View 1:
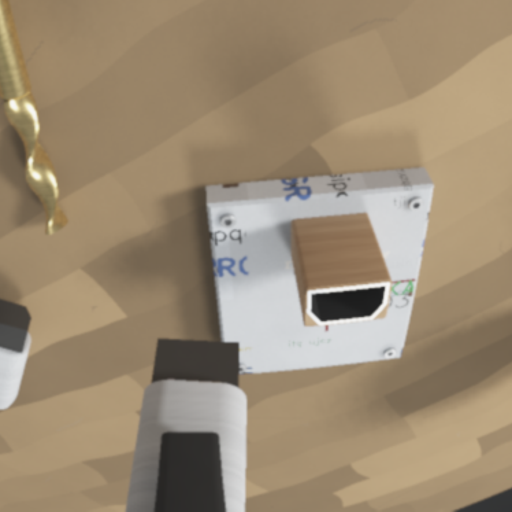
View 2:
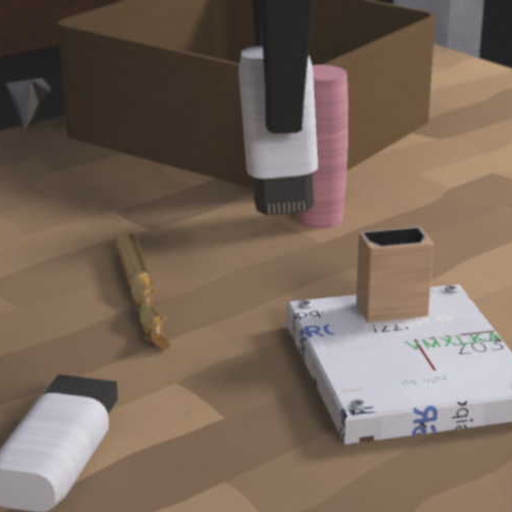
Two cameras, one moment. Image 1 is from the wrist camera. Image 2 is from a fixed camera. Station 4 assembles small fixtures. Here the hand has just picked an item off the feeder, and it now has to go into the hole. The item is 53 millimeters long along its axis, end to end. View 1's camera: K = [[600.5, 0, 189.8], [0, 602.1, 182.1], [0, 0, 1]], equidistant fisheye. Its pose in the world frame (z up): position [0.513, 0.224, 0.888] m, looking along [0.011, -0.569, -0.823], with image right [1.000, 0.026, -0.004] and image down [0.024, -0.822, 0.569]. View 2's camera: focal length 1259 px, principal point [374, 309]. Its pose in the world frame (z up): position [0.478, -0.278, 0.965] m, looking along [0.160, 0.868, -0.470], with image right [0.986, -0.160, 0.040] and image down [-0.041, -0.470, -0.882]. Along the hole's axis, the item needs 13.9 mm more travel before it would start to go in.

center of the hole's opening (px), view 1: [347, 305]
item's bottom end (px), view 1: [198, 354]
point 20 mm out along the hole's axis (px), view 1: [362, 364]
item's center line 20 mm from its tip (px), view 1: [192, 422]
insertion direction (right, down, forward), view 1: [0.00, -0.57, 0.82]
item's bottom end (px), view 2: [285, 207]
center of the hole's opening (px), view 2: [395, 237]
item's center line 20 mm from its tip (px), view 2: [281, 151]
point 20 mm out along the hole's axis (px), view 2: [398, 183]
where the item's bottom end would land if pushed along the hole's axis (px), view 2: [284, 244]
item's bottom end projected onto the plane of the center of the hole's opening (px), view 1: [198, 313]
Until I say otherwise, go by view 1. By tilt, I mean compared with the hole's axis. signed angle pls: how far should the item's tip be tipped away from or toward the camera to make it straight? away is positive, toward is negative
-2°
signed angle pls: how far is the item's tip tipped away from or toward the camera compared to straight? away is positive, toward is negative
+2°
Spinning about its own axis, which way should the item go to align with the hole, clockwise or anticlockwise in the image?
It should go anticlockwise.
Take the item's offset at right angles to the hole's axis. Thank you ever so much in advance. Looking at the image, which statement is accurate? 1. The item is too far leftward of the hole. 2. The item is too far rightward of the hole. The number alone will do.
1
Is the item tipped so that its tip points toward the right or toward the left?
Its tip points toward the right.
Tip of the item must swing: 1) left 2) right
1
